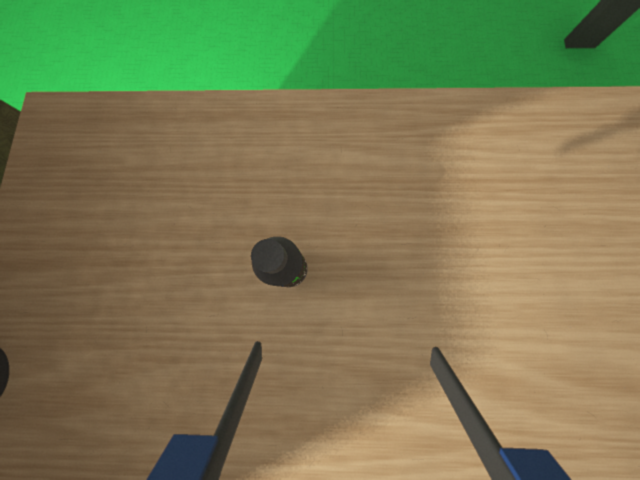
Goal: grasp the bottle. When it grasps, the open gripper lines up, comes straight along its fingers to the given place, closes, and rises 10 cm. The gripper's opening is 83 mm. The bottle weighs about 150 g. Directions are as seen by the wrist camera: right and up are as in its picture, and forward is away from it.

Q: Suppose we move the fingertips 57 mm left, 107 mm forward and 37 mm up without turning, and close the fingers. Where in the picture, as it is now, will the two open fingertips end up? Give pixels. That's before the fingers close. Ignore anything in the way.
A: [225, 260] and [316, 262]

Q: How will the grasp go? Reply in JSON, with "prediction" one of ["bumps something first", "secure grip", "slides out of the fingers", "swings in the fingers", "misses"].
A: {"prediction": "secure grip"}

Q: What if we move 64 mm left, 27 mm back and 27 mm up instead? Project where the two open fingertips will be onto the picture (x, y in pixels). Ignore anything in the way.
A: [86, 311] and [294, 317]

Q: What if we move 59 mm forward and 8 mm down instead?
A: [280, 327] and [395, 330]

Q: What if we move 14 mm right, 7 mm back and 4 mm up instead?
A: [288, 348] and [466, 353]

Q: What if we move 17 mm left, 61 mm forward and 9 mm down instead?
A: [257, 327] and [371, 331]

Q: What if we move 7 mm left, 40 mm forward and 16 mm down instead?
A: [264, 348] and [392, 352]

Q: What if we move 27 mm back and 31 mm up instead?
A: [247, 301] and [459, 307]

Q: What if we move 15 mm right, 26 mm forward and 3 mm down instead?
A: [296, 337] and [435, 341]

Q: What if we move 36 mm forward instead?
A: [274, 326] and [406, 330]
